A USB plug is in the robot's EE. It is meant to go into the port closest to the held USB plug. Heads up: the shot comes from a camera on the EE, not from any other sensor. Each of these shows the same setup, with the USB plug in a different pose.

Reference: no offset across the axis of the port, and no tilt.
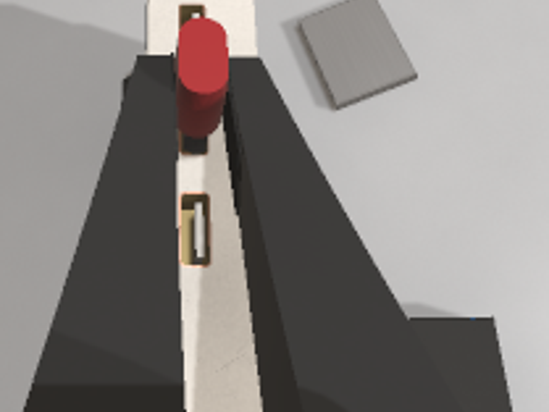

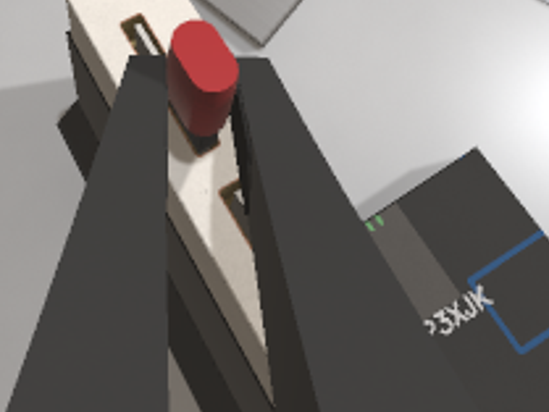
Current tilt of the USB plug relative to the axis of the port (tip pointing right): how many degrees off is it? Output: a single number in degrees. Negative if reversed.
-0.5
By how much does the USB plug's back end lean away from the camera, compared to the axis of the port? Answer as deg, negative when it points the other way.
0.0
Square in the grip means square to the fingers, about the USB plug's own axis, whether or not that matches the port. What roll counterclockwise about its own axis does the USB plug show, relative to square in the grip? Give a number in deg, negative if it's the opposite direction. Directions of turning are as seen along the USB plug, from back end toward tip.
30.3
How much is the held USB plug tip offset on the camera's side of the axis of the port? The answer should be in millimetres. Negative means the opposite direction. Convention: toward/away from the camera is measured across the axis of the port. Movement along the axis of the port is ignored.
-0.1
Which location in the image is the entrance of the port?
(192, 123)
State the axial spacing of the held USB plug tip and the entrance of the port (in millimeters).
0.2 mm

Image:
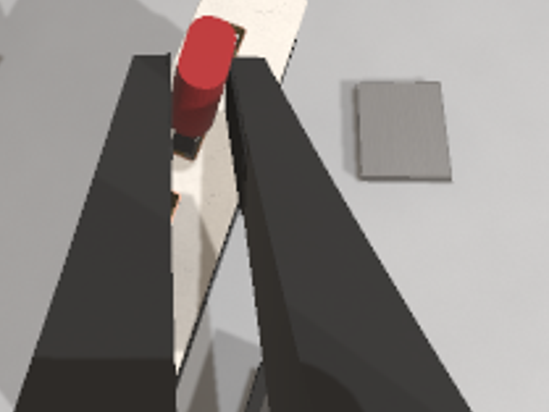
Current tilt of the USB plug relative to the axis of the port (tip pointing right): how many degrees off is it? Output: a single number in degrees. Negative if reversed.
-2.4
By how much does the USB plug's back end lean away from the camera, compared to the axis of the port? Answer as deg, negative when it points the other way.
1.6
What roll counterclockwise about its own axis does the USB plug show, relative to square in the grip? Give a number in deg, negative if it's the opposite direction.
-16.5
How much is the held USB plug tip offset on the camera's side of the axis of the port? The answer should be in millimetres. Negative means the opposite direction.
2.9
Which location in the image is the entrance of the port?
(193, 128)
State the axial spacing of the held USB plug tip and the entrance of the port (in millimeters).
10.3 mm

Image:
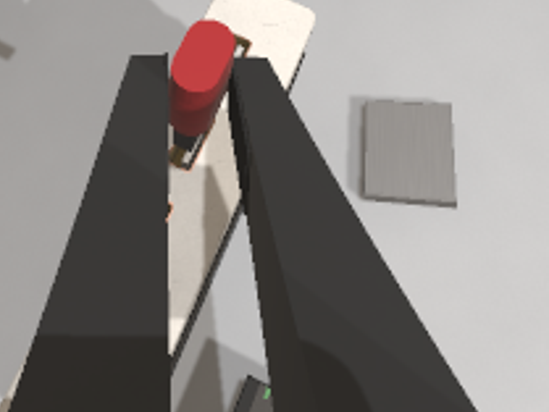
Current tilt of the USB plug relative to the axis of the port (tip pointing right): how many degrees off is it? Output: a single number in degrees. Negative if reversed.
0.0
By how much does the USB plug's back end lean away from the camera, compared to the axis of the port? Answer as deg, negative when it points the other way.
-0.1
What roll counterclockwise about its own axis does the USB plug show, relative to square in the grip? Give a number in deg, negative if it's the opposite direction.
-26.1
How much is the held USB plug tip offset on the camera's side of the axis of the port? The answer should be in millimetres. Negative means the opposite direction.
0.0
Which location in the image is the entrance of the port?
(191, 139)
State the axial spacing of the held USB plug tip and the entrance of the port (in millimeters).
10.8 mm

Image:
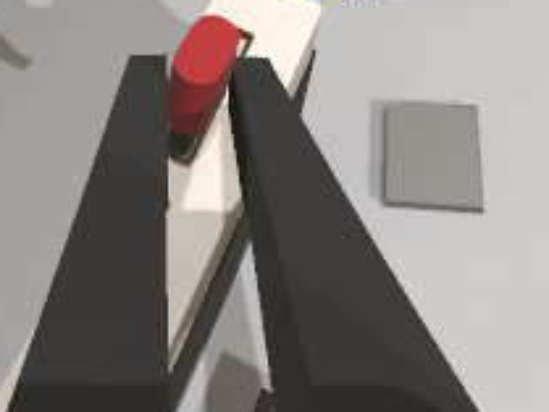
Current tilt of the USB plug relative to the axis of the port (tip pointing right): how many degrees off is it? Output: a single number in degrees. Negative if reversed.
-5.8
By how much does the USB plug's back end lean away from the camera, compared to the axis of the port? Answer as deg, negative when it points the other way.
1.0
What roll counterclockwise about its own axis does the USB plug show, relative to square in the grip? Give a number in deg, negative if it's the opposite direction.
-29.4
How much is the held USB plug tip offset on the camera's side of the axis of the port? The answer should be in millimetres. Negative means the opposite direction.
0.0
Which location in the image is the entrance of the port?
(190, 134)
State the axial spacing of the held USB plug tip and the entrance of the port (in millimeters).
4.4 mm

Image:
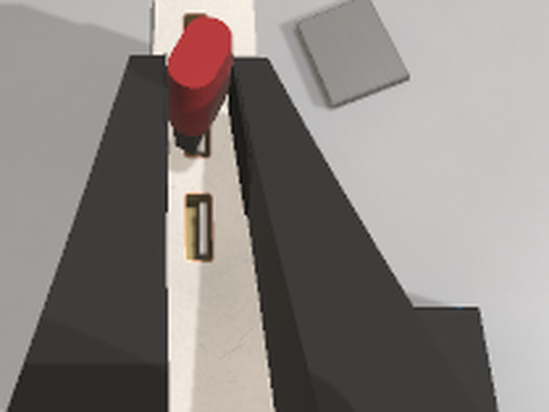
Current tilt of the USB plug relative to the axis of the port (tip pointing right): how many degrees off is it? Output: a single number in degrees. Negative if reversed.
2.4
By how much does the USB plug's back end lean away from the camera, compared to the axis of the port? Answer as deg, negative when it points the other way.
2.5
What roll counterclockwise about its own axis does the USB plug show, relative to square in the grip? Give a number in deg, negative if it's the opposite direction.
-28.5
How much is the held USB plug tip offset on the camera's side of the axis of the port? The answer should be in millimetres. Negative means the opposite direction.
3.3
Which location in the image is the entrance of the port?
(197, 127)
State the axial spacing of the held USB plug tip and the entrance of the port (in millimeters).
11.2 mm

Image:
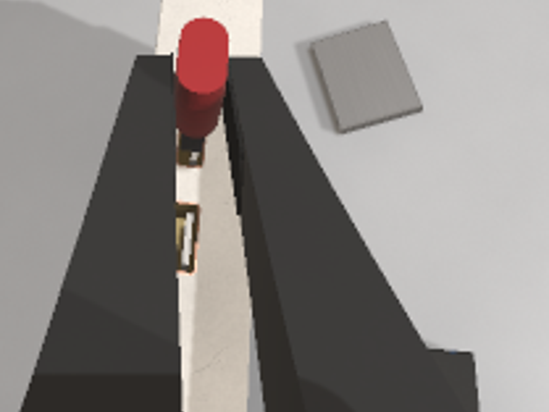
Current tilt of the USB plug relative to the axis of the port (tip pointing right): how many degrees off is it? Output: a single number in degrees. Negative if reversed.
0.0
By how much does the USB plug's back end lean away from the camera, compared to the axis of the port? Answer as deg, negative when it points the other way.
0.0
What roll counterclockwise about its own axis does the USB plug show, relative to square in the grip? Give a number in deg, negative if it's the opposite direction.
-5.5
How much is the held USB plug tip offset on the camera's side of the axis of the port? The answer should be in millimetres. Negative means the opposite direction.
0.2
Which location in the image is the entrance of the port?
(191, 135)
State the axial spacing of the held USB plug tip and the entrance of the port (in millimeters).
8.6 mm

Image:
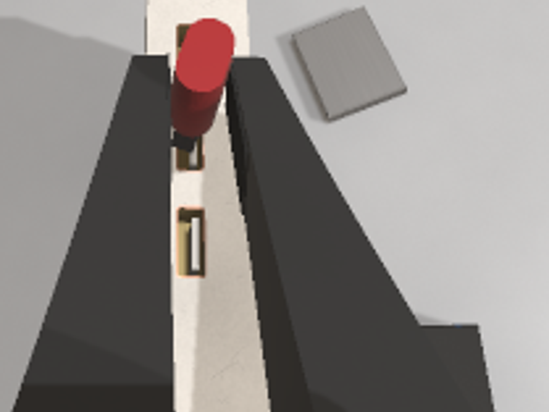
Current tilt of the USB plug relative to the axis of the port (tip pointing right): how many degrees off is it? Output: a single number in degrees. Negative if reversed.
-1.5
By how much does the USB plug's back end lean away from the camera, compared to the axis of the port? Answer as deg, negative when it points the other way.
0.5
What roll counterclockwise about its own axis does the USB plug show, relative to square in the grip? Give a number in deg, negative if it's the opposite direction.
-19.1
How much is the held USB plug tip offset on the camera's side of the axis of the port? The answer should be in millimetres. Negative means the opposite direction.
-0.3
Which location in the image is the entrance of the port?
(189, 139)
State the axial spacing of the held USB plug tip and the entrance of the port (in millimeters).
9.6 mm
